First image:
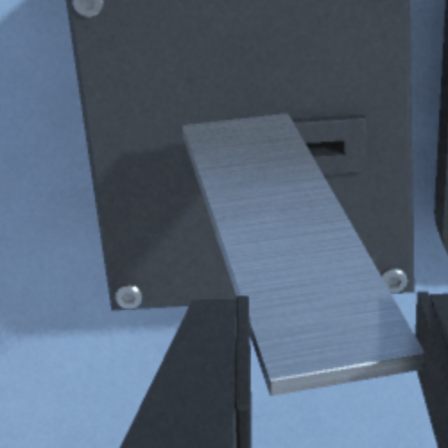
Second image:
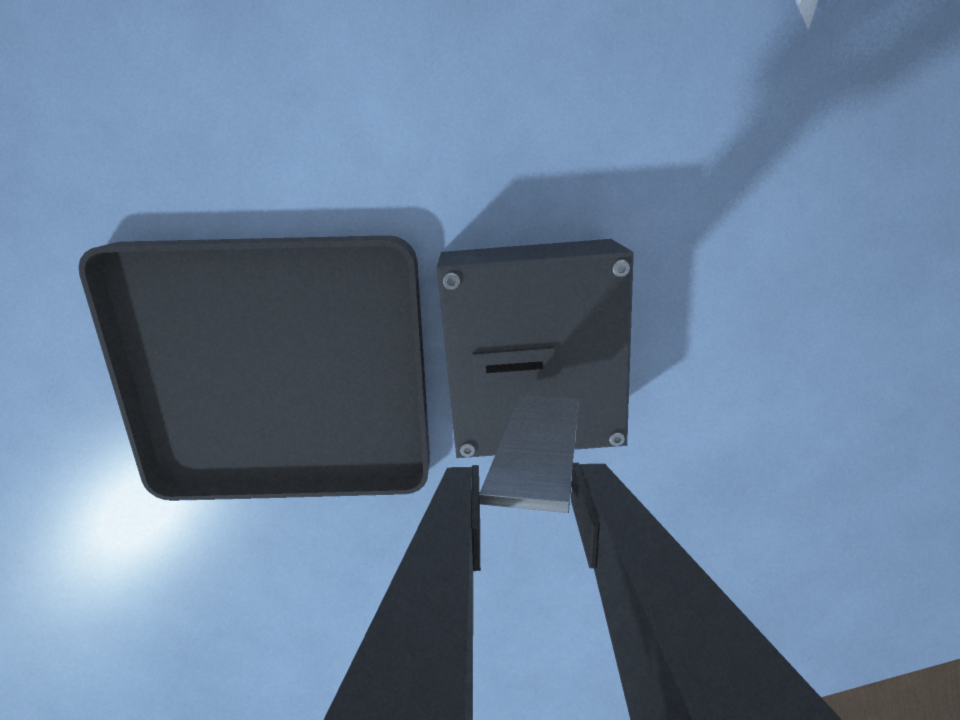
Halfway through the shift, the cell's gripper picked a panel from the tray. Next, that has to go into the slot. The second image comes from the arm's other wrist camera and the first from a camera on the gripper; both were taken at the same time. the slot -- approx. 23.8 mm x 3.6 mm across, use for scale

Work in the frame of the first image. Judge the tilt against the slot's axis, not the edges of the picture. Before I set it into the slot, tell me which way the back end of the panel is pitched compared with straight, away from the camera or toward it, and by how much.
Away from the camera by 6°

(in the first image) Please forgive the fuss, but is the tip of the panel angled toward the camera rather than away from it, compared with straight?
Yes

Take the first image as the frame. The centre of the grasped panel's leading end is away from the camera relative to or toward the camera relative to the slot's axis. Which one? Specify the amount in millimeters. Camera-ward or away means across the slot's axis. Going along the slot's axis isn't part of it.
Toward, 10.8 mm

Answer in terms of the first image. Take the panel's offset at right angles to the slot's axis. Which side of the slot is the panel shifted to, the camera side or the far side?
The camera side, 10.8 mm.

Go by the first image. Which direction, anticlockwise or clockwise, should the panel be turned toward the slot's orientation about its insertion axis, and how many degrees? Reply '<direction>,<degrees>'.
anticlockwise,3

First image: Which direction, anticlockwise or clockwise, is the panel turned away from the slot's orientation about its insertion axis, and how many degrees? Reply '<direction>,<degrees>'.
clockwise,3

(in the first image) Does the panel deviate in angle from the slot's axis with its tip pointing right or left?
Left
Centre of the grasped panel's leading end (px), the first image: [235, 125]
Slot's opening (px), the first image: [294, 150]
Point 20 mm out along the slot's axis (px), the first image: [297, 188]
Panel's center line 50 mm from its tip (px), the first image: [295, 256]
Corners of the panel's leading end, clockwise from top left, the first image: [182, 125], [287, 112], [287, 125], [183, 138]
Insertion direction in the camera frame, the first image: [0.01, -0.35, 0.94]
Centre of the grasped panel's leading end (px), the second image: [548, 400]
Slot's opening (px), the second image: [514, 367]
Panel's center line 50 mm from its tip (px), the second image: [535, 454]
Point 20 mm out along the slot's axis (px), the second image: [518, 387]
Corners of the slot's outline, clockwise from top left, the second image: [485, 365], [543, 361], [543, 369], [486, 373]
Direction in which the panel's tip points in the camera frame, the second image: [0.21, -0.26, 0.94]
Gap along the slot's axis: 10.1 mm
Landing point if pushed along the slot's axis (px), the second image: [545, 390]
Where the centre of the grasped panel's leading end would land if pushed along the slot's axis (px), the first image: [236, 109]
